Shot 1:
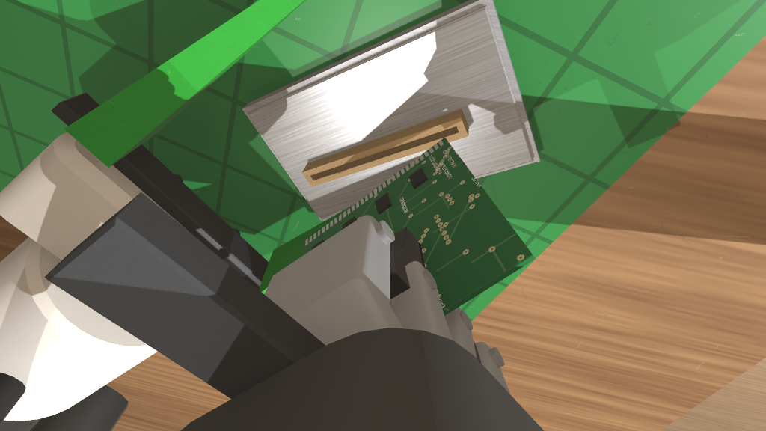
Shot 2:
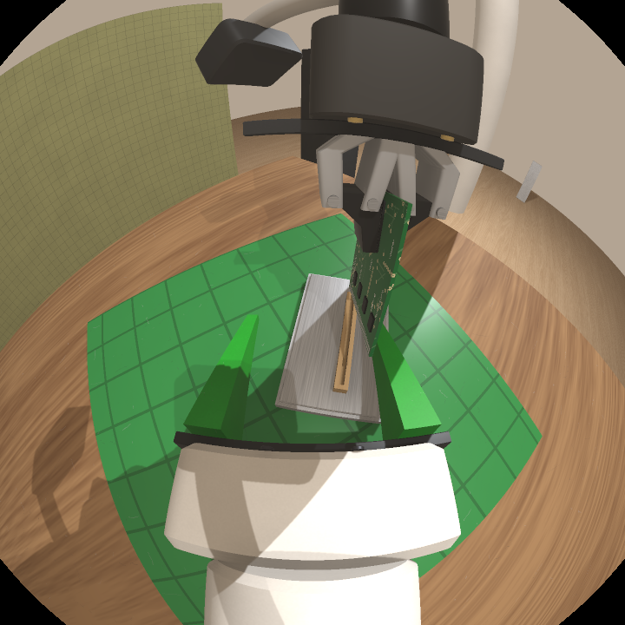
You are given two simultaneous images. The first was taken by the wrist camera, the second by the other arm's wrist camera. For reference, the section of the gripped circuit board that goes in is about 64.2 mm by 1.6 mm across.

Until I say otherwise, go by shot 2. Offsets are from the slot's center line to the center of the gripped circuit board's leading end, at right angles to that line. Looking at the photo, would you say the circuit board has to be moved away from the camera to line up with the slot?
No
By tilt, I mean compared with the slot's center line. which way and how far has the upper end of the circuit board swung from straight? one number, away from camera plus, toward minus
+20.0°
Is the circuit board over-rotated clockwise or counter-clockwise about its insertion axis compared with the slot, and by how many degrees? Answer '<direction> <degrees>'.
counter-clockwise 10.7
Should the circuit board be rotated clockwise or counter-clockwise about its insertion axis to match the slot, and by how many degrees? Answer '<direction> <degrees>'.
clockwise 10.7
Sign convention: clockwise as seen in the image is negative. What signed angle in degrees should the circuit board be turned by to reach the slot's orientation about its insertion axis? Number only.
-10.7
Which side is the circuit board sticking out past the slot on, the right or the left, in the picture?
right
